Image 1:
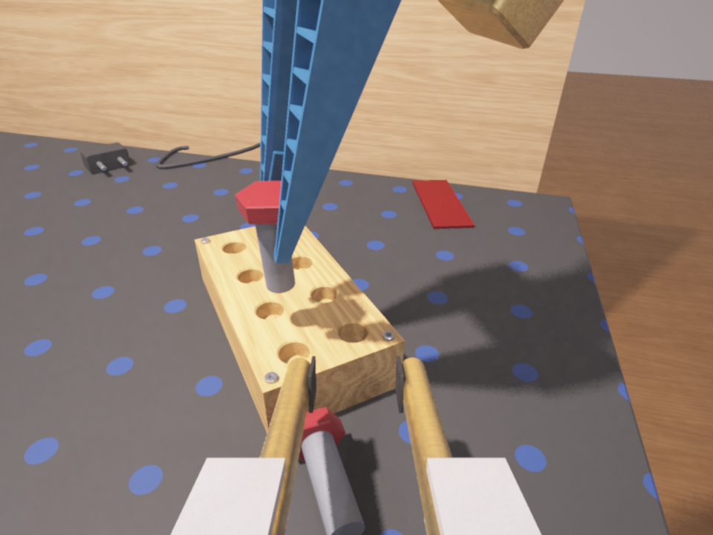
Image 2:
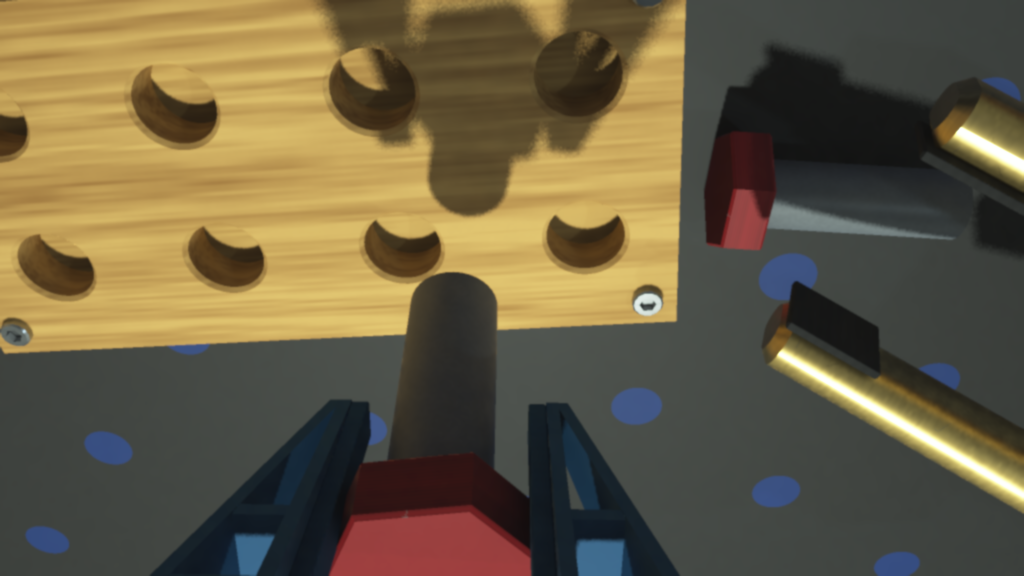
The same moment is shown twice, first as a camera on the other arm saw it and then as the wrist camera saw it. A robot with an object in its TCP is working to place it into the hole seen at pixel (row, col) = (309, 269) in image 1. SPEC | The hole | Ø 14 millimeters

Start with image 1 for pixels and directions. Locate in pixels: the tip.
(280, 283)

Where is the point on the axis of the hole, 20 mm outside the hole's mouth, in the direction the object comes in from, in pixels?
(266, 276)

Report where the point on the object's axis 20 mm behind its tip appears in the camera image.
(275, 248)

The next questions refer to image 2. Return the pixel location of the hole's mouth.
(402, 248)

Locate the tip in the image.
(454, 306)

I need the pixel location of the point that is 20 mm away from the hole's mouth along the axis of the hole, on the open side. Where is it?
(384, 315)

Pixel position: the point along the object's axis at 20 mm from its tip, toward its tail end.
(446, 400)

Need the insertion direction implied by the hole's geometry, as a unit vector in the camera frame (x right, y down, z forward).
[0.04, -0.58, 0.82]

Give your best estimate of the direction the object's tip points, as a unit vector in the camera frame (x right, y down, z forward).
[0.00, -0.62, 0.78]

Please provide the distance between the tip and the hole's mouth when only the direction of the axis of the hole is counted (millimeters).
23

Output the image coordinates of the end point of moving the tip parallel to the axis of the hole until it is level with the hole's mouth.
(466, 229)

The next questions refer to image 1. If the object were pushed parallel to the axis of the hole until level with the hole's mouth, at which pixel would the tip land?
(284, 321)

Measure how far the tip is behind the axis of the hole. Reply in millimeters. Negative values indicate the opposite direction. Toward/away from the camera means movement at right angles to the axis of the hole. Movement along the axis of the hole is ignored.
-11

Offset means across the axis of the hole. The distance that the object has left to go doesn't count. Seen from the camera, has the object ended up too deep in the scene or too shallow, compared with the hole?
Too shallow

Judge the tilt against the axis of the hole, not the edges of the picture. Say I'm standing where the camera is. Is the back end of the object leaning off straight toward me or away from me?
Toward

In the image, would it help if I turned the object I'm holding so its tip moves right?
No

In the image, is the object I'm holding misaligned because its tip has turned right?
Yes

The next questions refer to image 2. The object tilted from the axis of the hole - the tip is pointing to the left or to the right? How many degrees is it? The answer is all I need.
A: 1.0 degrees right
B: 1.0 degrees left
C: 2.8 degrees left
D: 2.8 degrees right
C

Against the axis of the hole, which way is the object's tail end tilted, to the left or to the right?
right
